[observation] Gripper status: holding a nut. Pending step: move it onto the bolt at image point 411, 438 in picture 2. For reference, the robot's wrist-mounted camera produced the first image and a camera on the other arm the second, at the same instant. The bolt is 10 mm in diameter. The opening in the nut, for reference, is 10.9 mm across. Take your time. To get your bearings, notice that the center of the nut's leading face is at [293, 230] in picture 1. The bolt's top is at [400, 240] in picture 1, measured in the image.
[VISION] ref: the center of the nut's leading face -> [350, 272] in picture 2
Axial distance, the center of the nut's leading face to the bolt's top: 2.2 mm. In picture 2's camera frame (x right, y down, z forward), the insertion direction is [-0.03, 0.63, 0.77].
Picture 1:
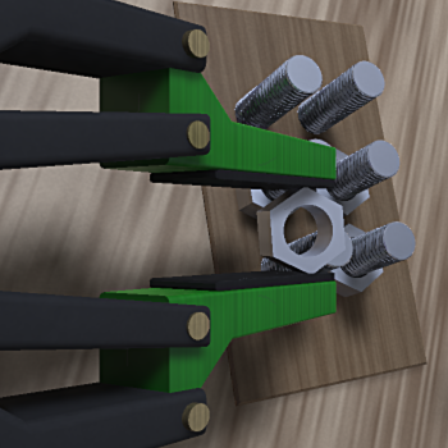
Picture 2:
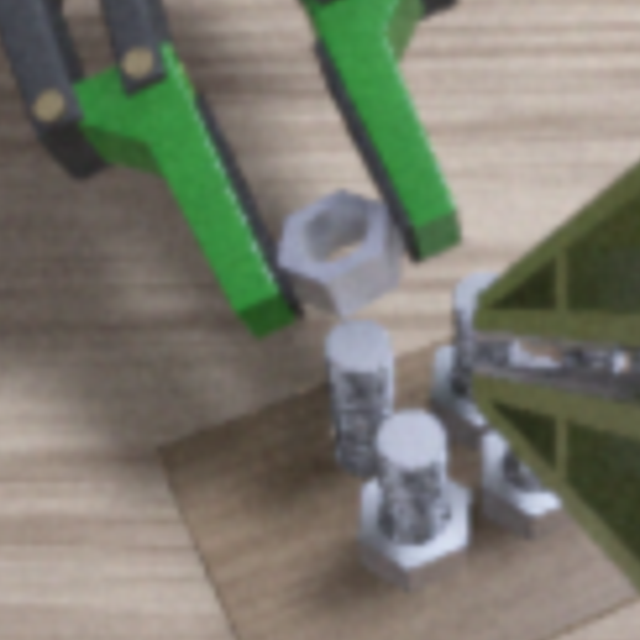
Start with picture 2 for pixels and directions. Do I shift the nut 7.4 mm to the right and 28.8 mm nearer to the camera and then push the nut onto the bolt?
No. Swing the nut's tail end 15° to the right and 3° nearer to the camera, pivoting on its leading end. Then make that move, and slide it straight on.
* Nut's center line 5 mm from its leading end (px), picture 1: [302, 230]
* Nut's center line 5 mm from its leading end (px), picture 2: [340, 250]
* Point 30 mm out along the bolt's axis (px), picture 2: [407, 302]
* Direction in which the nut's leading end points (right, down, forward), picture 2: [0.23, 0.64, 0.74]
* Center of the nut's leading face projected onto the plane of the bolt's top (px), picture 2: [351, 281]
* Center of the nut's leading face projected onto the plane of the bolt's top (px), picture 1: [289, 233]
